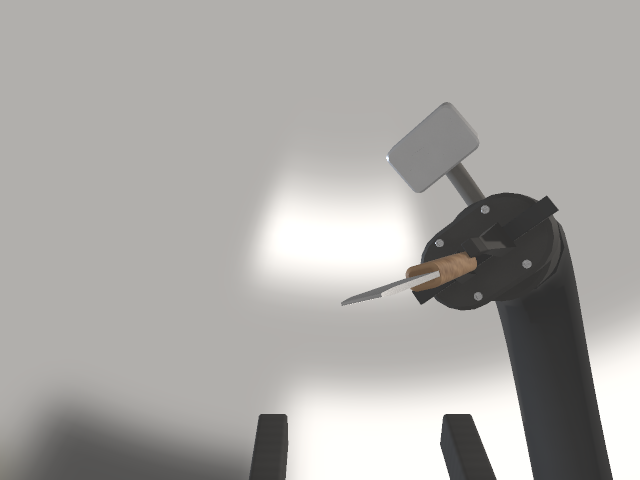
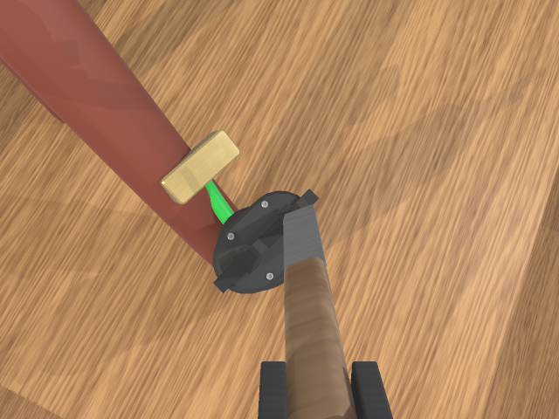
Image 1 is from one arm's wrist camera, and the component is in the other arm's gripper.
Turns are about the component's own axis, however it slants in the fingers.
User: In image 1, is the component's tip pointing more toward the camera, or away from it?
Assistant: Toward

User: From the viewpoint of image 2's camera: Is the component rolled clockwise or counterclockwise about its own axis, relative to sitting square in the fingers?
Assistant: Counterclockwise

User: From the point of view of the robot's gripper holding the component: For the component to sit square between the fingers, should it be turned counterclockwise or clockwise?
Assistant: Clockwise
